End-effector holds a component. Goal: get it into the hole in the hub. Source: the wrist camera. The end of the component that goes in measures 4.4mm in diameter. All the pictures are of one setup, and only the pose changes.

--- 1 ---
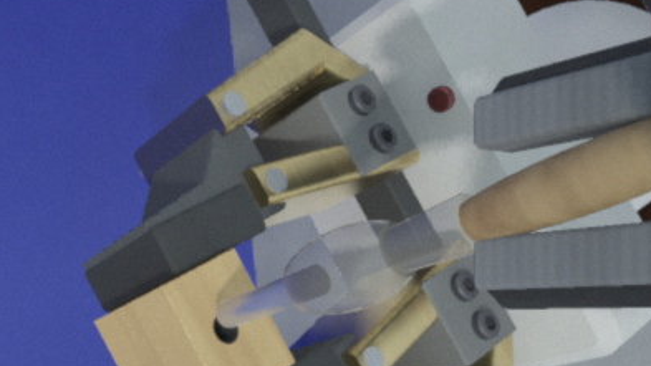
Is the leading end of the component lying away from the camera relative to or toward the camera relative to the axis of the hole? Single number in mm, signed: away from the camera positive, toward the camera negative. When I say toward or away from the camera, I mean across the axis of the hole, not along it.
-1.6

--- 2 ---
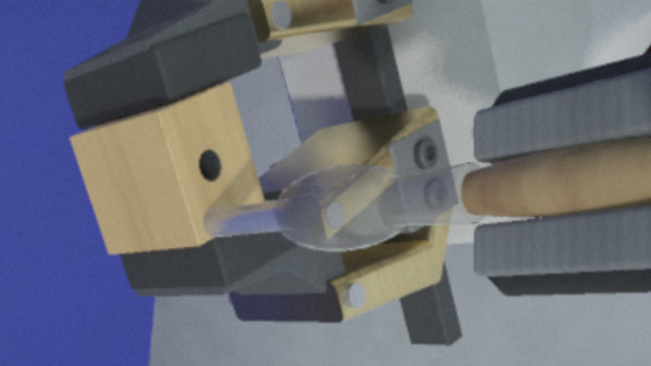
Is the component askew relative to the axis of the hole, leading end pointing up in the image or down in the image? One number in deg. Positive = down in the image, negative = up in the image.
0

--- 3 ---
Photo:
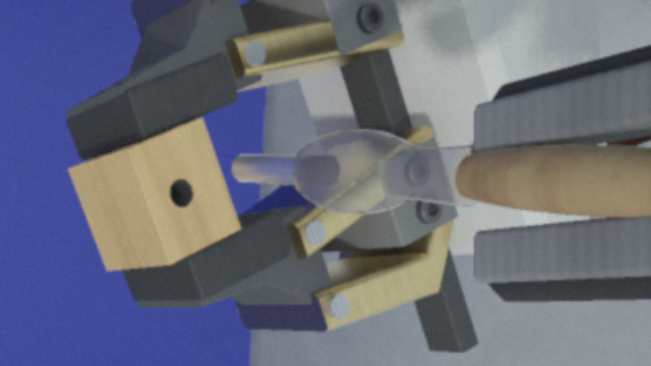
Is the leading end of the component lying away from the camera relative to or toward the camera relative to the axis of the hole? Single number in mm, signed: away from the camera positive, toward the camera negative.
+0.8
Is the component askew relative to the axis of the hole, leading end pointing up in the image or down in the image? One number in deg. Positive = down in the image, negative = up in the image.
-10

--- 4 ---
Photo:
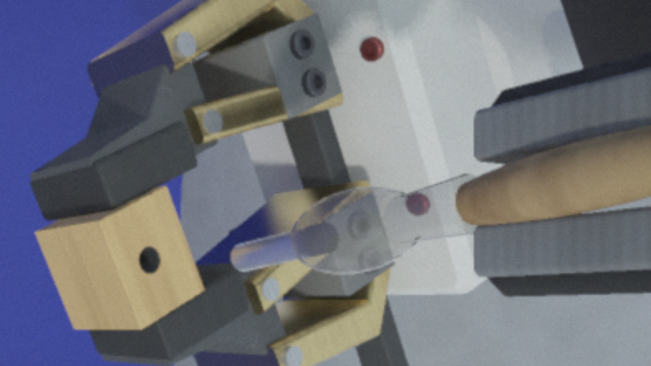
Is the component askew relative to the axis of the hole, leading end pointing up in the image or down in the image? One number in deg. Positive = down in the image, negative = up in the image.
+5

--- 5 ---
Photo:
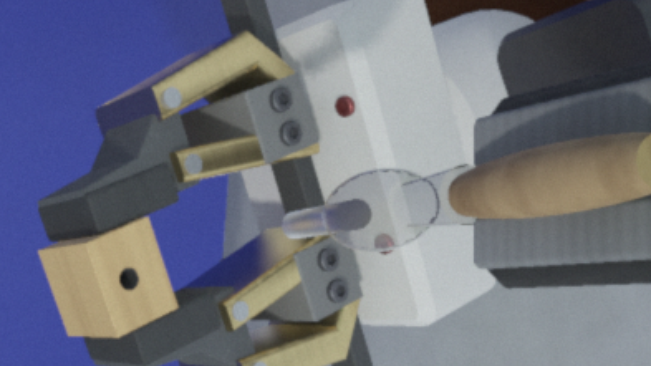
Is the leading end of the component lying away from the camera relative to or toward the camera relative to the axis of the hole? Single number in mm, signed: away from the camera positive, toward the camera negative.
+0.9
